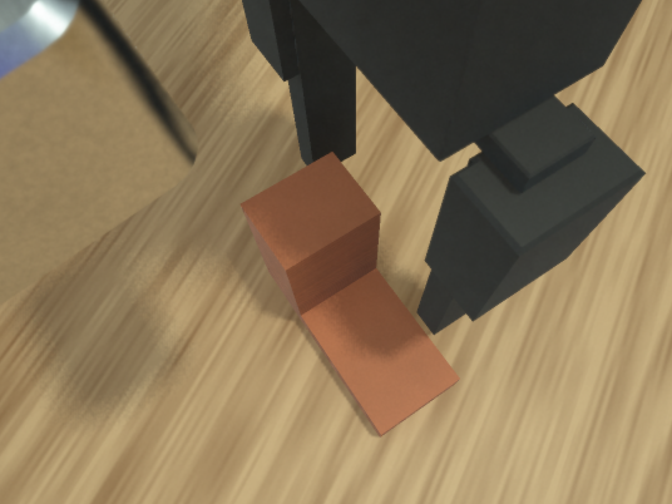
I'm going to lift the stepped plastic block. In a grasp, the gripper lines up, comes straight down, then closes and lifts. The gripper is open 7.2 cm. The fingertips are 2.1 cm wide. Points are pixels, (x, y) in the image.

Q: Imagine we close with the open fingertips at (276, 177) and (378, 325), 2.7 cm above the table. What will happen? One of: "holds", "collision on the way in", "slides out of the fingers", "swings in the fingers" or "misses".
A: holds
